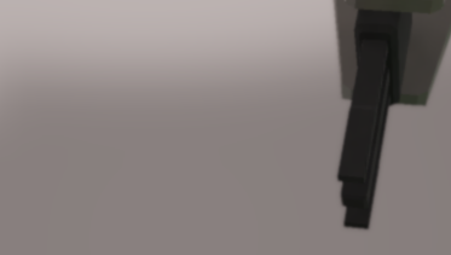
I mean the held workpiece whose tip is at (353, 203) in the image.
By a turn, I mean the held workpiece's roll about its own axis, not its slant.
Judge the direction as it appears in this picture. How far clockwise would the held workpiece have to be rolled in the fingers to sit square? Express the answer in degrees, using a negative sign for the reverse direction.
5
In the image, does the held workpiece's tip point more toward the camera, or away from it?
Toward
